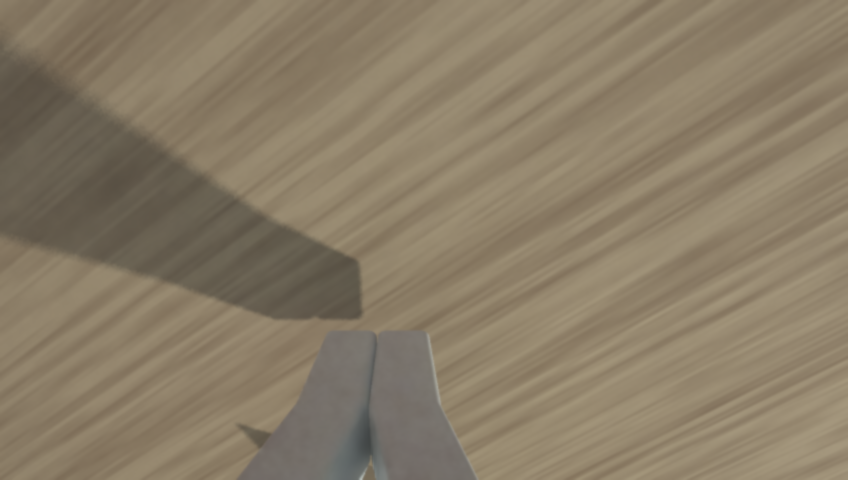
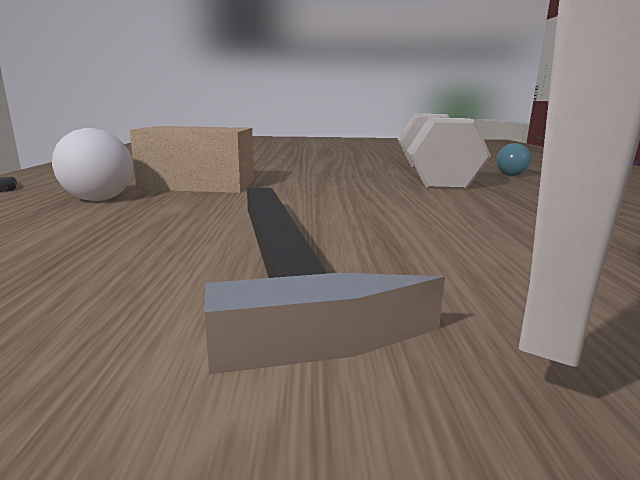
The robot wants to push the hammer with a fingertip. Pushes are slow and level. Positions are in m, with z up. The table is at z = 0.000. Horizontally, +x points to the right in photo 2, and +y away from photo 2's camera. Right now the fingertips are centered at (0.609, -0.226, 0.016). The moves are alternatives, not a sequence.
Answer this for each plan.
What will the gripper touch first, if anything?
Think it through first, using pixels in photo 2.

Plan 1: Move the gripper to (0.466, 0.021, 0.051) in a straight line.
Path of the gripper's tip: (551, 342) to (224, 135)
Height above the table: 0.016 m to 0.051 m
After 0.034 m, a finger hits the hammer at (443, 279).
Answer: The hammer

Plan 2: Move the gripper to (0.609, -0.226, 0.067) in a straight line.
Path of the gripper's tip: (551, 342) to (590, 160)
Height above the table: 0.016 m to 0.067 m
Nothing is in the way.
Answer: Nothing

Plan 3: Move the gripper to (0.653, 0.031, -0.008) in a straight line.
Path of the gripper's tip: (551, 342) to (445, 207)
Height above the table: 0.016 m to -0.008 m
After 0.177 m, a finger hits the table at (469, 227).
Answer: The table
